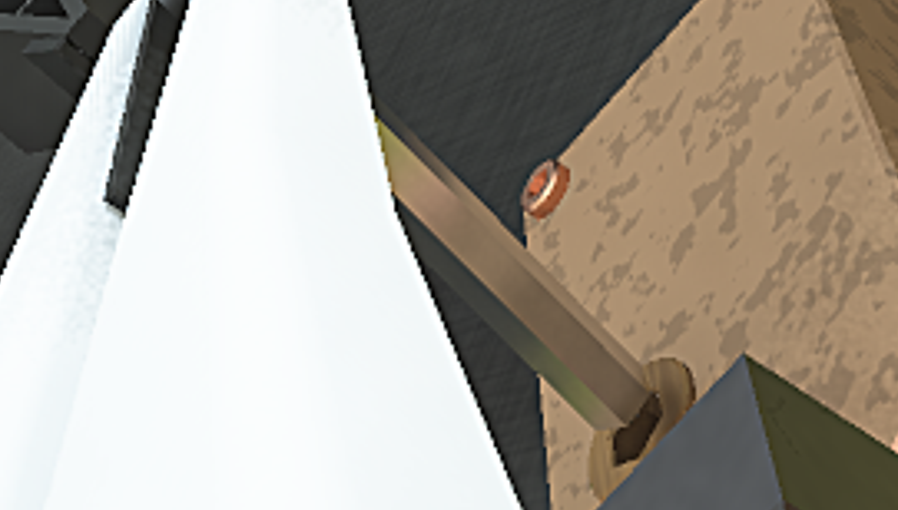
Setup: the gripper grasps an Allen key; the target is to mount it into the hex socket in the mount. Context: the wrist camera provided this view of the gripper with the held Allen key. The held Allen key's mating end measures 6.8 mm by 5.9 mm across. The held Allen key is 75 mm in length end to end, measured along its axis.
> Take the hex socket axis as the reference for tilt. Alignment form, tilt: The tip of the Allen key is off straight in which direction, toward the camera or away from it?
The tip is off straight by 13.8° away from the camera.

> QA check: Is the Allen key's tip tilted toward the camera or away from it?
The tip is tilted 13.8° away from the camera.
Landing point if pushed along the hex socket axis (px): [643, 415]
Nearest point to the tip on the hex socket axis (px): [613, 413]

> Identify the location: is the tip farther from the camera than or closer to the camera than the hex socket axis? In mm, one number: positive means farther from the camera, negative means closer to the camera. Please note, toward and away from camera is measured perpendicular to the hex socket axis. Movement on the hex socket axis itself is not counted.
-0.5
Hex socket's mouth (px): [634, 426]
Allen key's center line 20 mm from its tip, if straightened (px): [440, 286]
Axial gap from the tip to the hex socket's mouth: 2.4 mm

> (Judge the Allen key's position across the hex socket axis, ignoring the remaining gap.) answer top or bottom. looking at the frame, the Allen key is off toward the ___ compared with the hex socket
top

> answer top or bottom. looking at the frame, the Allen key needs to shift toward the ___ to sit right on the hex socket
bottom
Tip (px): [622, 401]
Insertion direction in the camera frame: [0.80, 0.56, 0.21]
